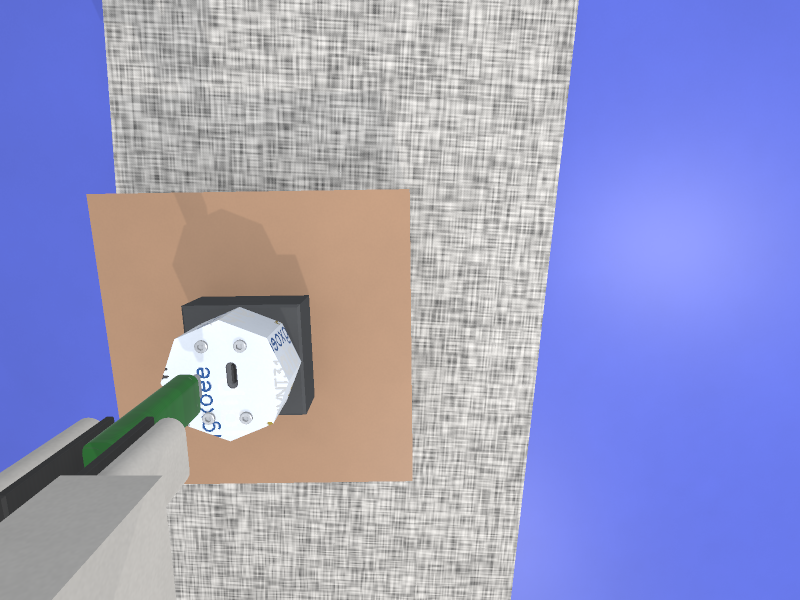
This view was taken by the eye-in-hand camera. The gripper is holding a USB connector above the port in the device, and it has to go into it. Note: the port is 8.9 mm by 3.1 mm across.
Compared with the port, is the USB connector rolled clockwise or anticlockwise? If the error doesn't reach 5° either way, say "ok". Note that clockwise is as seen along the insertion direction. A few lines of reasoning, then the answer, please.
Across its tip, its midline runs from (196, 374) to (198, 397)
Matched to the port, that would run from (196, 374) to (199, 397)
So it's rolled about 1° clockwise
=> ok

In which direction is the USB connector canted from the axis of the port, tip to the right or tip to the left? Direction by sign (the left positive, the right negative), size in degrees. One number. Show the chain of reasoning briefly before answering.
Tip at (197, 386)
20 mm back along its center line: (166, 413)
If it were straight, that would be at (166, 413)
The difference has a component of 0.0 px to the right
At about 3.57 px/mm, that's 0.0 / 3.57 = 0.0 mm
Its back end leans asin(0.0 / 20) = 0° that way
=> 0

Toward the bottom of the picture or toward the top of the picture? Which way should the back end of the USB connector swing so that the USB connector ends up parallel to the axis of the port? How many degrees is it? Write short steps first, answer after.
Tip at (197, 386)
20 mm back along its center line: (166, 413)
If it were straight, that would be at (166, 413)
The difference has a component of 0.0 px toward the top of the picture
At about 3.34 px/mm, that's 0.0 / 3.34 = 0.0 mm
Its back end leans asin(0.0 / 20) = 0° that way
=> 0°

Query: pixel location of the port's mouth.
(231, 375)

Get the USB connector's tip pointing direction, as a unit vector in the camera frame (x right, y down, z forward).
[0.00, -0.20, 0.98]

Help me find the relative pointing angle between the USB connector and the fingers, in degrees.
0

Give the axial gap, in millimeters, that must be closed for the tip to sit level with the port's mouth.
9.7 mm

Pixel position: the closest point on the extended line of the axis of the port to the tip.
(221, 386)

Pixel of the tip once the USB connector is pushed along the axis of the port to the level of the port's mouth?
(209, 375)
